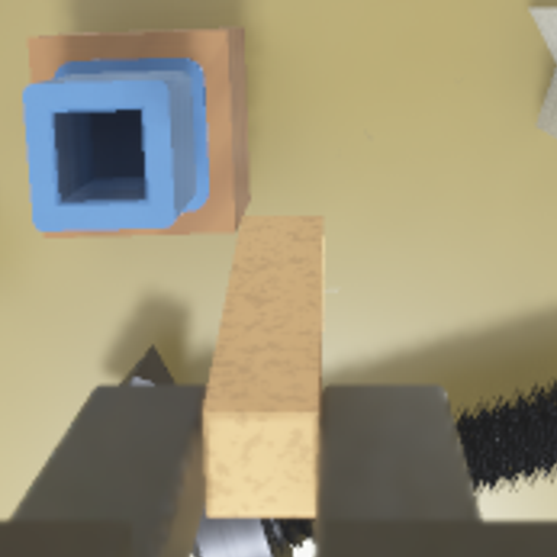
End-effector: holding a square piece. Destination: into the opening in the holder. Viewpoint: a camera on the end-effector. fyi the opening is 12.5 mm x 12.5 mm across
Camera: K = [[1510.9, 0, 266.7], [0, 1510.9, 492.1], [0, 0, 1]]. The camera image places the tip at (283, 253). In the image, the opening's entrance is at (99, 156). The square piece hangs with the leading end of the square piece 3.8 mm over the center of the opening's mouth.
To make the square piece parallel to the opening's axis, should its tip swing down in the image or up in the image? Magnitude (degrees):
down, 8°
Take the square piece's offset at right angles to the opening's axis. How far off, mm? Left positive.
-26.1 mm
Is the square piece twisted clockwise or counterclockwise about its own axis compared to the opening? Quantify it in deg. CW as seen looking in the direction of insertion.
clockwise, 1°
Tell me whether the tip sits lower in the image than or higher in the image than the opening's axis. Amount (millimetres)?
lower, 12.8 mm
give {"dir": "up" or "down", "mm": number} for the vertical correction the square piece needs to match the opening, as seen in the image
{"dir": "up", "mm": 12.8}
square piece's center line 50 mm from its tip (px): (269, 387)
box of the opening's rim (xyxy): [52, 109, 146, 203]
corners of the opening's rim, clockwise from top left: (52, 112), (141, 109), (146, 200), (58, 203)
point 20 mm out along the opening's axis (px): (76, 171)
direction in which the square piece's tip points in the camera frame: [0.04, -0.44, 0.90]
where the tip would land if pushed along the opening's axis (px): (284, 249)
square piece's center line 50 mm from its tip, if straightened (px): (267, 323)
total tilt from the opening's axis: 8°
